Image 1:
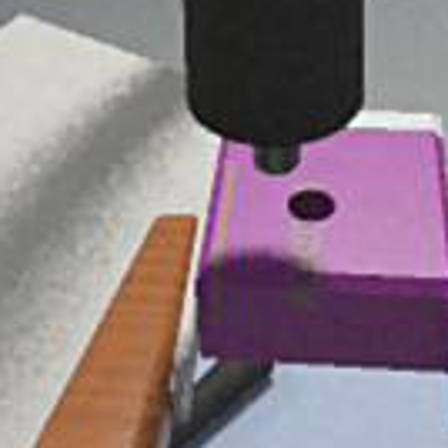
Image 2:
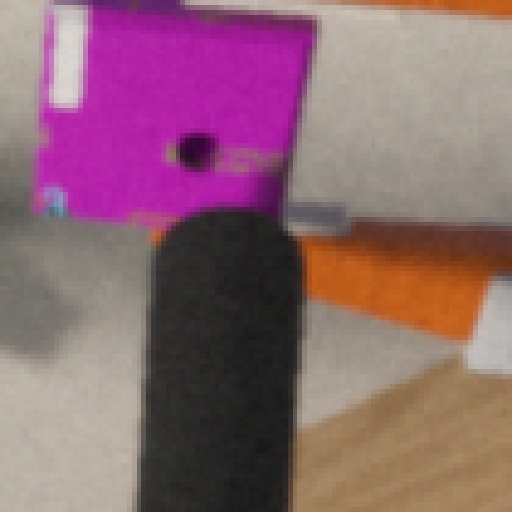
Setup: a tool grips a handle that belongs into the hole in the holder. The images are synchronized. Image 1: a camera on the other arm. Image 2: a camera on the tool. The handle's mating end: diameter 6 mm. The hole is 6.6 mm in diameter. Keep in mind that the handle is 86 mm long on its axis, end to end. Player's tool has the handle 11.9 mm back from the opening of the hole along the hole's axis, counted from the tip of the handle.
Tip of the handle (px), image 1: (276, 162)
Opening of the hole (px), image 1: (311, 205)
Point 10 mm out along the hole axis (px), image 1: (312, 147)
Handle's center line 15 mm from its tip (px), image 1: (274, 57)
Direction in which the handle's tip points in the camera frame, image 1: [0.04, 0.82, 0.58]
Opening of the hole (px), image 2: (198, 153)
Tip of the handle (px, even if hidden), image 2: (231, 229)
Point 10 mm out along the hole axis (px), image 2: (195, 190)
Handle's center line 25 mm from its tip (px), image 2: (223, 342)
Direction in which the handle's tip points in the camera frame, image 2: [0.13, -0.64, 0.76]
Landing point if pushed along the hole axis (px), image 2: (233, 183)
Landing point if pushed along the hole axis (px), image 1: (277, 233)
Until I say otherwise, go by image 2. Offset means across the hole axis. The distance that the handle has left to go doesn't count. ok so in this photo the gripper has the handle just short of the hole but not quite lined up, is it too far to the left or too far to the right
too far to the right
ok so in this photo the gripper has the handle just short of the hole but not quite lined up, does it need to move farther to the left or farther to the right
farther to the left
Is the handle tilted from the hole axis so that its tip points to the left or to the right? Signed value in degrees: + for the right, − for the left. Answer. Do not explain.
0.9
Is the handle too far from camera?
Yes
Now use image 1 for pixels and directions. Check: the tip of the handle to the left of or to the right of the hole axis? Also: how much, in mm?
Left, 4.5 mm
